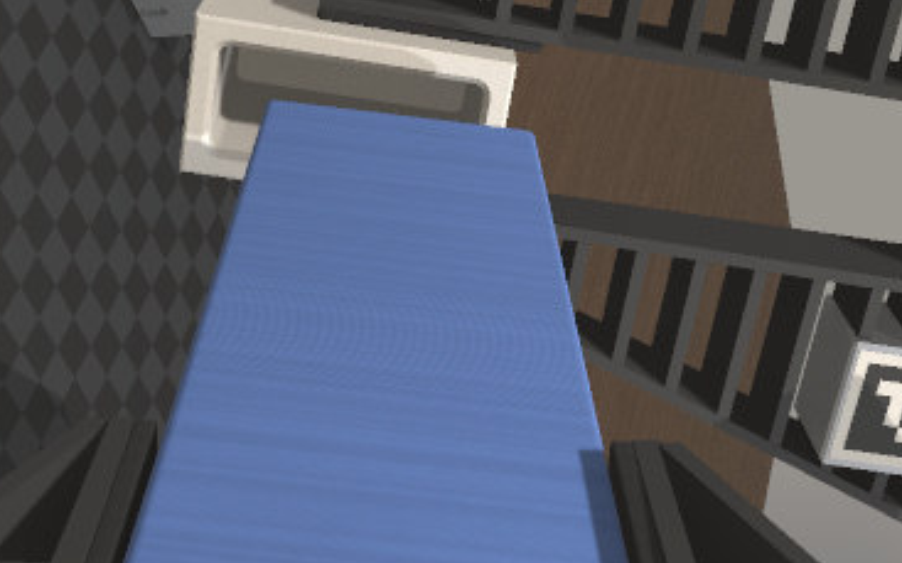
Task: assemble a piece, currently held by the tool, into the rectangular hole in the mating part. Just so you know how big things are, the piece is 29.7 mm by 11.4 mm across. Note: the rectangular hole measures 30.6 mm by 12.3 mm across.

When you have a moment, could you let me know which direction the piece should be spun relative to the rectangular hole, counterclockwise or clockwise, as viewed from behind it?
Clockwise
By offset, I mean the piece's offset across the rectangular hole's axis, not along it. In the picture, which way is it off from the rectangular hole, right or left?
right
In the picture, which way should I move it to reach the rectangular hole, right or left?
left
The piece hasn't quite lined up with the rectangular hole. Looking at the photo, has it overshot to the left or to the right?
It has overshot to the right.
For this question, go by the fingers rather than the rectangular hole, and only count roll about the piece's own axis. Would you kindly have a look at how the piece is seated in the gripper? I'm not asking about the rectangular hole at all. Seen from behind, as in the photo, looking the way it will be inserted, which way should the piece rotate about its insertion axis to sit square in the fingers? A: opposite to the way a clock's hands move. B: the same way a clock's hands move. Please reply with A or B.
A
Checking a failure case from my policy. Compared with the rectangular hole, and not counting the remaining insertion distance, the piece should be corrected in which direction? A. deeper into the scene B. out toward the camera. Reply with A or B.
B
